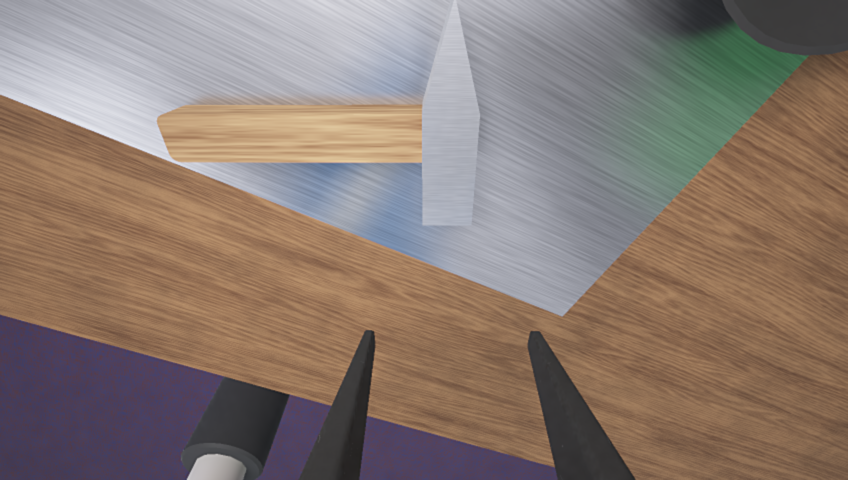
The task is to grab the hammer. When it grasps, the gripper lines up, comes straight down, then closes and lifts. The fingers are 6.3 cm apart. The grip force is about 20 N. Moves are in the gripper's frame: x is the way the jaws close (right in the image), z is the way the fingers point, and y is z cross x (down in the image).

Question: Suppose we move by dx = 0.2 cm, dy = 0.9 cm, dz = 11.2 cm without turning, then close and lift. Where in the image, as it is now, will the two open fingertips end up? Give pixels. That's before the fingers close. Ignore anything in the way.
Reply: (398, 221) and (490, 221)

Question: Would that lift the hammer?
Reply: No

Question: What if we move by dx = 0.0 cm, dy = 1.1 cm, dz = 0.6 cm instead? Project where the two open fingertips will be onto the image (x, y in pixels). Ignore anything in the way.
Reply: (378, 343) and (521, 344)

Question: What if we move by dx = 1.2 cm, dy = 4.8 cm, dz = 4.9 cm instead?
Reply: (410, 330) and (516, 331)

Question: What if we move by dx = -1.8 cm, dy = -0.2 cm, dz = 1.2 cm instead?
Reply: (336, 311) and (481, 312)

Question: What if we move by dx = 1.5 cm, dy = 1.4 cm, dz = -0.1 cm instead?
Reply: (412, 363) and (559, 364)

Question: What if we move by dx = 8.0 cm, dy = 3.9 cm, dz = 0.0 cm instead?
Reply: (552, 396) and (688, 396)

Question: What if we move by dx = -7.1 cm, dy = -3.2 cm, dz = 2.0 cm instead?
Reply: (202, 245) and (355, 246)

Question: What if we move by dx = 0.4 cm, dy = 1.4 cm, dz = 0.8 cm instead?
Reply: (388, 346) and (529, 346)

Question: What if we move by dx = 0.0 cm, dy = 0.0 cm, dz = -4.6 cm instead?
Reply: (356, 452) and (563, 453)
